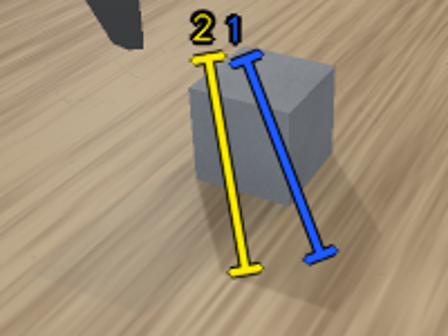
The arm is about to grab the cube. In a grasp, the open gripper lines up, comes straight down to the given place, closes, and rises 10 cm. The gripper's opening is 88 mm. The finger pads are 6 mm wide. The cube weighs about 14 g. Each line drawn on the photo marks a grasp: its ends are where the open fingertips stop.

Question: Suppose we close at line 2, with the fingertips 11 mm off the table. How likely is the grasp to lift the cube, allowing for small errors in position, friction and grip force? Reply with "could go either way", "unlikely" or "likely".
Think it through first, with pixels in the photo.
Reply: Open fingertips: (208, 58) and (245, 270)
Way in: clear.
The fingers overlap it by 14 mm from their tips.
They meet a corner or a slope.
That's too steep for friction to hold.
Answer: unlikely
